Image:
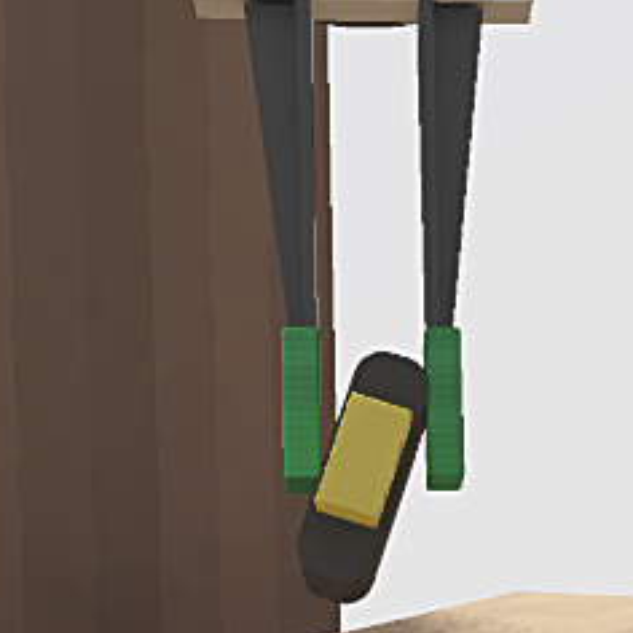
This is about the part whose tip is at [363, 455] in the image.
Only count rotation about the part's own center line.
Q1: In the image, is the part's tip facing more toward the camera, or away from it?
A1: toward
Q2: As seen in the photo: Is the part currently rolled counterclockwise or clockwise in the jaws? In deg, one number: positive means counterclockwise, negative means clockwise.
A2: -19
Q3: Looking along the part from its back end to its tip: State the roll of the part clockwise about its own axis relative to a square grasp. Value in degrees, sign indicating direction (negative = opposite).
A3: -19
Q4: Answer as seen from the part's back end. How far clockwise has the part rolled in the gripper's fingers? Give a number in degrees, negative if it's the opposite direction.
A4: -19
